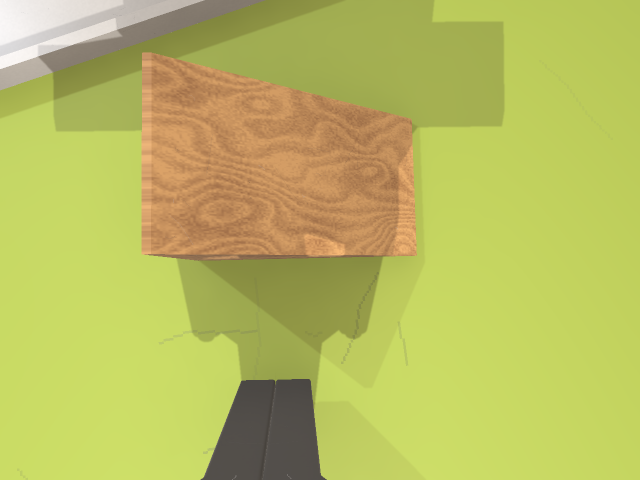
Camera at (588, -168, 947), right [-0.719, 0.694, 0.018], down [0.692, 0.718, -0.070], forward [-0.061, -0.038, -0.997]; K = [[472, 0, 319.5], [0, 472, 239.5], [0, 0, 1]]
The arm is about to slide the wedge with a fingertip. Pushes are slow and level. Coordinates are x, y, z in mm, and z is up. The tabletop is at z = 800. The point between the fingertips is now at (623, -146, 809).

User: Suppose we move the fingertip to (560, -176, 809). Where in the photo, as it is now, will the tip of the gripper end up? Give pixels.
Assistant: (359, 189)

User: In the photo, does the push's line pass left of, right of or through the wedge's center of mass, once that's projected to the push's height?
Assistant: Right of it

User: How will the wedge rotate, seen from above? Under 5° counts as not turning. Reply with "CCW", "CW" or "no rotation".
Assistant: CCW
